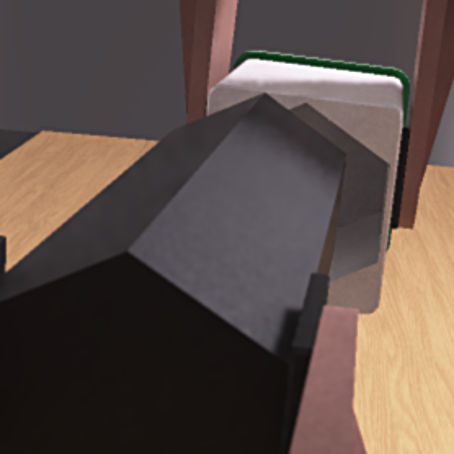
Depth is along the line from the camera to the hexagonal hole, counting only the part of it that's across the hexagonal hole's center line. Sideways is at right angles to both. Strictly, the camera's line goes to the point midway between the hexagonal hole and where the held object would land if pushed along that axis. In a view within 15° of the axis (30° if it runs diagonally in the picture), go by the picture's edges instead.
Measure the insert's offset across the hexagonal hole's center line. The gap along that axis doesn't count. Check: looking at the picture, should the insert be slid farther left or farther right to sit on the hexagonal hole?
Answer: Farther right

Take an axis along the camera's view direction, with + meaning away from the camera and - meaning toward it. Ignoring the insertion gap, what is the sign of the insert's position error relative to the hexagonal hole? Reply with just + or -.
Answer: -

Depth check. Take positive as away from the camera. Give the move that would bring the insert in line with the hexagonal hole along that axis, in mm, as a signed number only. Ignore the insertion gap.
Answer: +2.6

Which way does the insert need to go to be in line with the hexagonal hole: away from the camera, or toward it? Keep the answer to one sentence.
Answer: It needs to go away from the camera.
